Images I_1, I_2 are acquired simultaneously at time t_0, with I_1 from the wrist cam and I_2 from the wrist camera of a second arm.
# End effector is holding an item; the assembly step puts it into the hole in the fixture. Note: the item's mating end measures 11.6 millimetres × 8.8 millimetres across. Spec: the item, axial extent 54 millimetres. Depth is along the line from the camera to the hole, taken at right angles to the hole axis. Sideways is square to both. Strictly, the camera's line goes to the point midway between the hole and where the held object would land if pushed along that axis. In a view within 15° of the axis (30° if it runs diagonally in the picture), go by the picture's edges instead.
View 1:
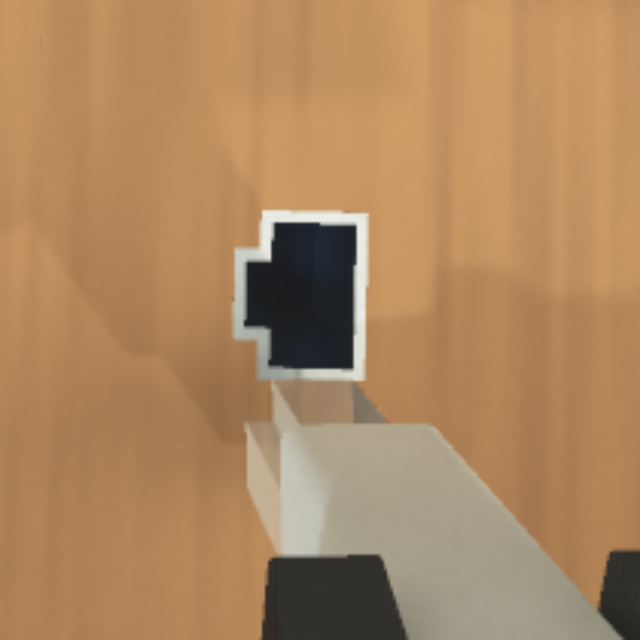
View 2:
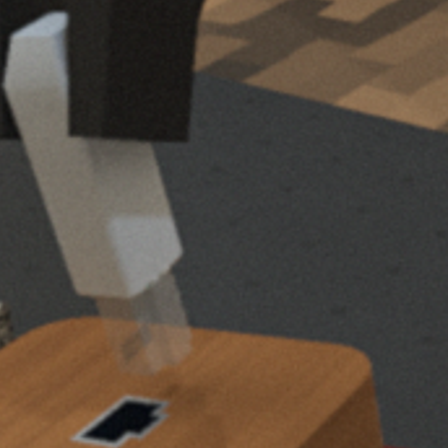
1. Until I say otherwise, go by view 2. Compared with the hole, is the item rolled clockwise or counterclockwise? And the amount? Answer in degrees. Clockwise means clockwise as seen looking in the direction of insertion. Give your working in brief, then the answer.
Across its tip, its midline runs from [134, 353] to [179, 358]
Matched to the hole, that would run from [135, 353] to [178, 359]
So it's rolled about 2° counterclockwise
Answer: Counterclockwise, 2°

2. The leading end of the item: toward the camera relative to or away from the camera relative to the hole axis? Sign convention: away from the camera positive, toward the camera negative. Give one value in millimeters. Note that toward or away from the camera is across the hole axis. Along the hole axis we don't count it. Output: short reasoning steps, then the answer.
View 2: tip at [156, 356], hole at [121, 421]
View 1: tip at [313, 452], hole at [312, 295]
Let g be the gap along the axis, d the offset away from view 2's camera, and s the offset to the right in view 2
s ≈ 8.0 mm
In view 2 it looks 8.7 mm out along the axis: 0.89 g + 0.46 d - 0.01 s = 8.7
In view 1 it looks 9.6 mm out along the axis: 0.38 g + 0.92 d + 0.13 s = 9.6
Solving: g = 6.4 mm, d = 6.6 mm
Answer: 6.6

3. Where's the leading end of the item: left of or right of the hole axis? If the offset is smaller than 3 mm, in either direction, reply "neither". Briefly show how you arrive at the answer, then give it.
Tip at [156, 356], hole at [121, 421]
Gap along the axis ≈ 6.5 mm
Pushed straight in, it lands at [165, 390]
Its miss has a component of 50.4 px right
Scale that way ≈ 6.27 px/mm
Offset = 50.4 / 6.27 = 8.0 mm
Answer: Right

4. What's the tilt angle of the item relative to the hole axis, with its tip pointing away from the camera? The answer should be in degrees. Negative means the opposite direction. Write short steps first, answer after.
If it were straight, the item would be seen about 65° from end-on
It's seen about 61° from end-on
Its rear end leans 65 - 61 = 4° toward the camera, so its tip points away from the camera
Answer: 4

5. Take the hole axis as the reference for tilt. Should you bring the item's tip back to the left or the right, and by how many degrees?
The left, 3°

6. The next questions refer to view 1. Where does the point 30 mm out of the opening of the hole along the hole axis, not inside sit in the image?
[421, 457]

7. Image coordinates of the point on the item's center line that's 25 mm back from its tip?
[404, 602]

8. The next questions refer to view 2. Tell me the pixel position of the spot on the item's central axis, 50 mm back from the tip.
[60, 55]

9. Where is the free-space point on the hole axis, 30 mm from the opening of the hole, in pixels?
[73, 246]

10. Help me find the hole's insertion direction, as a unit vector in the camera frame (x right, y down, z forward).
[0.15, 0.86, 0.50]

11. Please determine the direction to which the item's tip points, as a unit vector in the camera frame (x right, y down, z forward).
[0.18, 0.81, 0.56]

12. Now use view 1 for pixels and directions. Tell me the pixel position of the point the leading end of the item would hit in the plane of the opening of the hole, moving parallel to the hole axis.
[295, 417]

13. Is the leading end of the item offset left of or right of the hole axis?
Left

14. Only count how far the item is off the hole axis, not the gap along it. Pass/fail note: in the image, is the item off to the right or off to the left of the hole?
Off to the left
